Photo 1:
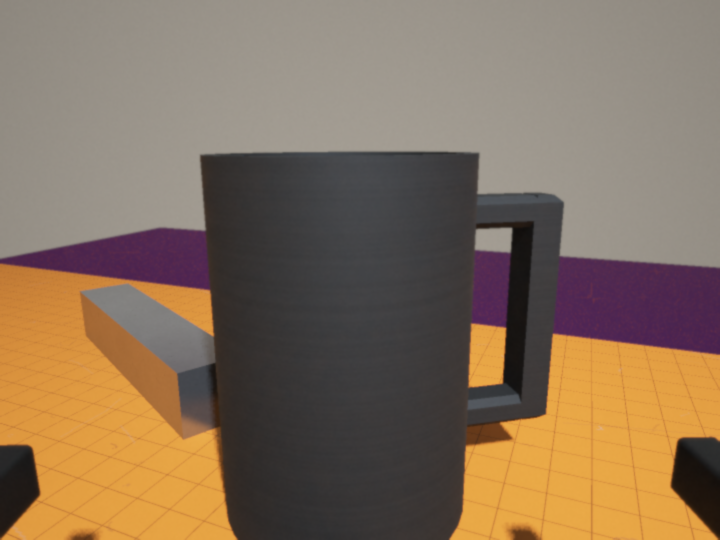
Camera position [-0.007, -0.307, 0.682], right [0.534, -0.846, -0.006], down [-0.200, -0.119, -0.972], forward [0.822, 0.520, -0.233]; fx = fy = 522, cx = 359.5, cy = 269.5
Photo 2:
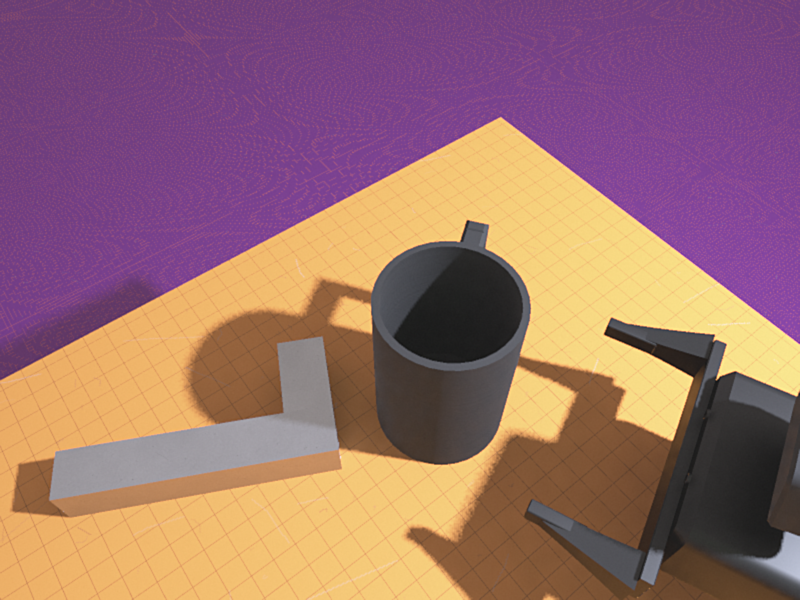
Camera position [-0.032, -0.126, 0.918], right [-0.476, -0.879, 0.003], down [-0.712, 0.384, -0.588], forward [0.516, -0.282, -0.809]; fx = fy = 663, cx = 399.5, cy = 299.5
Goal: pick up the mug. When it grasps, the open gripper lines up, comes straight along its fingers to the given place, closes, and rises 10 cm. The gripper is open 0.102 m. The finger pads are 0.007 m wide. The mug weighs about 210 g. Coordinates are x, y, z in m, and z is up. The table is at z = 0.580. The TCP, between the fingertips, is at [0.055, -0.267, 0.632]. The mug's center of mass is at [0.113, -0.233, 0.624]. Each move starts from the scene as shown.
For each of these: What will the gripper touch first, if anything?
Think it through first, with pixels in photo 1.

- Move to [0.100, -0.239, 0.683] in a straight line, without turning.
Path of the gripper's tip: [356, 466] to [359, 141]
Height above the table: 0.052 m to 0.103 m
Nothing is in the way.
Answer: Nothing

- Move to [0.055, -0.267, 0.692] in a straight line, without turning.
Path of the gripper's tip: [356, 466] to [353, 70]
Height above the table: 0.052 m to 0.112 m
Nothing is in the way.
Answer: Nothing

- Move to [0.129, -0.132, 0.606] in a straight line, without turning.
Path of the gripper's tip: [356, 466] to [183, 332]
Height above the table: 0.052 m to 0.026 m
After 0.054 m, a finger hits the mug at [458, 401].
Answer: The mug

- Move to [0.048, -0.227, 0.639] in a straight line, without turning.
Path of the gripper's tip: [356, 466] to [156, 382]
Height above the table: 0.052 m to 0.059 m
Nothing is in the way.
Answer: Nothing
